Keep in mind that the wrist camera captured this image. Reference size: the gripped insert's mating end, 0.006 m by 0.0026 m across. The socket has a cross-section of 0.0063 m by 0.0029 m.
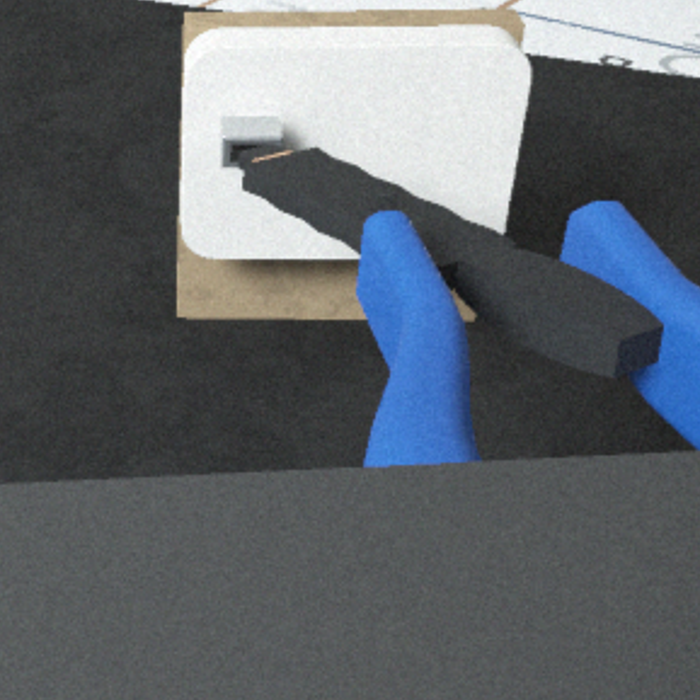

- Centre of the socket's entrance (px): x=252, y=153
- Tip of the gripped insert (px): x=255, y=155
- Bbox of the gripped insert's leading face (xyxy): [237, 143, 272, 168]
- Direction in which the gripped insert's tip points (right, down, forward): [-0.43, -0.38, 0.82]
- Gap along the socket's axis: 0.35 cm
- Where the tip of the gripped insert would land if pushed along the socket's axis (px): x=253, y=144
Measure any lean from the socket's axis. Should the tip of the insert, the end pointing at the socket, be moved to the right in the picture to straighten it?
Yes
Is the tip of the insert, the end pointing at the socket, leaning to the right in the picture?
No
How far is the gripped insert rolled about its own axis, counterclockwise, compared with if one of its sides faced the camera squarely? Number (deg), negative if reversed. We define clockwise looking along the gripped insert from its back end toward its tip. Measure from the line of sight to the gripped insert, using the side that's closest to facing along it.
33
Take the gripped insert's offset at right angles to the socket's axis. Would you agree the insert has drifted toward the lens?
Yes
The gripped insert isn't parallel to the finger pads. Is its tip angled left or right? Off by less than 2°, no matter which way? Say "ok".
Left
